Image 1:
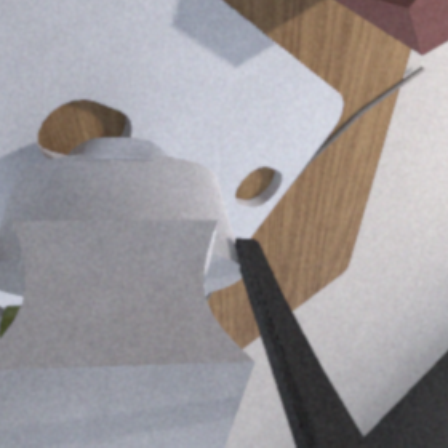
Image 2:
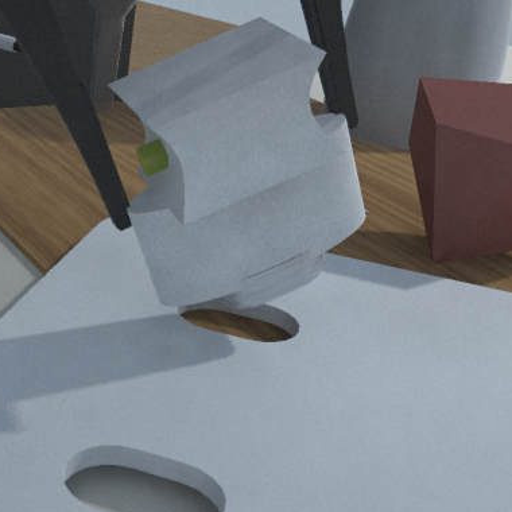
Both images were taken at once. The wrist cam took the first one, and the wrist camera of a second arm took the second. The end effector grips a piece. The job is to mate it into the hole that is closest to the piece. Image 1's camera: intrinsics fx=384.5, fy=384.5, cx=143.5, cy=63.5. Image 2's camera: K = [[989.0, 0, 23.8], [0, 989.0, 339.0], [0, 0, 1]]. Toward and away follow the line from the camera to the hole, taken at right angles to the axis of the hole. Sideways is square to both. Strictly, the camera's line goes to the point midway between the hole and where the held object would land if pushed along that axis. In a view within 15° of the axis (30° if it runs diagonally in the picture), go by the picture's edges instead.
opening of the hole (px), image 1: (87, 135)
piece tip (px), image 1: (118, 164)
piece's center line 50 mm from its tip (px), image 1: (114, 351)
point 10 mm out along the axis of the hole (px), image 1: (99, 155)
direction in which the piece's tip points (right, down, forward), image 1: [-0.05, -0.48, 0.88]
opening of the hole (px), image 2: (237, 316)
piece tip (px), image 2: (267, 277)
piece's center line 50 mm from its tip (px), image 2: (220, 108)
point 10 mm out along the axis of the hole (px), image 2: (243, 283)
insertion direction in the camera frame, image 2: [-0.07, 0.87, 0.48]
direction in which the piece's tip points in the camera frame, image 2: [0.35, 0.77, 0.53]
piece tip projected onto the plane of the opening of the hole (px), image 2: (258, 321)
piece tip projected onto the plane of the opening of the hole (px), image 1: (101, 139)
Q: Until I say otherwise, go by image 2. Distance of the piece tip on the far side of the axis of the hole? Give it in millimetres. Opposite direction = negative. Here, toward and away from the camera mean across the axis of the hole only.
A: -0.5
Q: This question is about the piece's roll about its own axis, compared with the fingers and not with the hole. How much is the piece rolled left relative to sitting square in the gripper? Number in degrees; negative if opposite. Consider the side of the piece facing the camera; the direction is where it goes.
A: 0
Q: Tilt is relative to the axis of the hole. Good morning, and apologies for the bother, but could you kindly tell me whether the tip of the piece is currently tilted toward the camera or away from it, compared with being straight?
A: Away
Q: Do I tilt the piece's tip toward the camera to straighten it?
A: Yes.
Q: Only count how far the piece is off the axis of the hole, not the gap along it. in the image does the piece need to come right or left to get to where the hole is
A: left
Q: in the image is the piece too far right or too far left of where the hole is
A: too far right
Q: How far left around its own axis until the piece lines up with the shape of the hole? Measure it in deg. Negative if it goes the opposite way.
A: 35
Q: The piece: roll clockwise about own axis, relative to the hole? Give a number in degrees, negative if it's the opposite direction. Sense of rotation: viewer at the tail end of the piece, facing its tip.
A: -35
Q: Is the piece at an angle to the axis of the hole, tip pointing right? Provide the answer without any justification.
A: yes
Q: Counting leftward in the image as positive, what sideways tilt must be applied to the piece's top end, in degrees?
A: -22°
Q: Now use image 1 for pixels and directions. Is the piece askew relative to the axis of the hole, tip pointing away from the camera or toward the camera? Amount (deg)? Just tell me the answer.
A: away, 10°
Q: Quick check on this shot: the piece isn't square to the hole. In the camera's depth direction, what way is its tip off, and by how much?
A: Away from the camera, 10°
